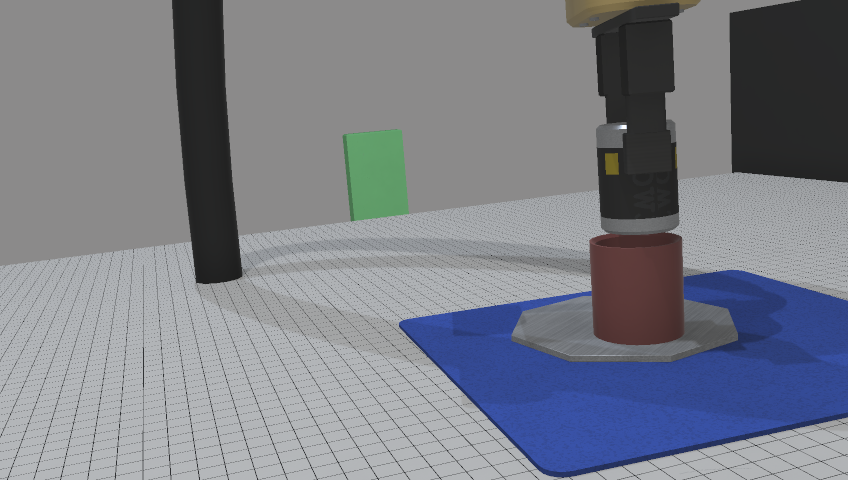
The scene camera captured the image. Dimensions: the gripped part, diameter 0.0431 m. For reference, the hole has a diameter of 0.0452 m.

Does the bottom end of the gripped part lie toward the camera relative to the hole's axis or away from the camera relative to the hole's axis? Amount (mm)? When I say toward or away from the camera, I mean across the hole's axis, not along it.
Unclear from this view: probably between 11.0 mm toward and 3.0 mm away. A closer look or another angle would help.

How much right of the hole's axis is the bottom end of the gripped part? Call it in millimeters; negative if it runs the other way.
2.9

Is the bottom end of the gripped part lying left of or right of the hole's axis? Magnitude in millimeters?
right, 2.9 mm
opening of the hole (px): (635, 239)
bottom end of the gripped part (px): (639, 228)
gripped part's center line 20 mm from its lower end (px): (638, 193)
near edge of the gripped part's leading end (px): (640, 234)
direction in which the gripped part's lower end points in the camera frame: [0.09, 0.98, 0.16]
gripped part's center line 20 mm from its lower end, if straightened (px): (638, 193)
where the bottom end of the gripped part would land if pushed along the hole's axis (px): (640, 239)
